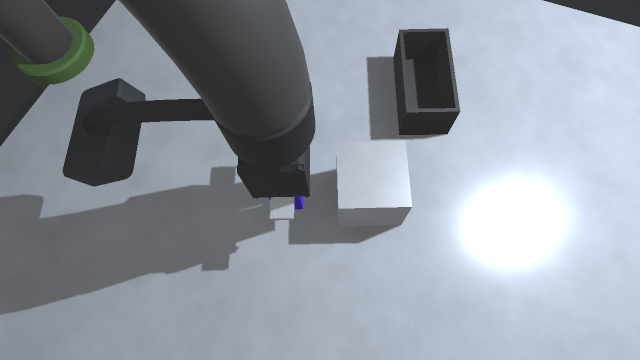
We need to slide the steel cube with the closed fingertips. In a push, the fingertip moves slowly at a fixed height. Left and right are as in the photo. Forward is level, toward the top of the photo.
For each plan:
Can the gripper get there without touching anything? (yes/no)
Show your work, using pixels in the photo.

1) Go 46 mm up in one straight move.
Path of the gripper's tip: (292, 193) to (287, 177)
Height above the table: 9 mm to 55 mm
Nothing is in the way.
Answer: yes
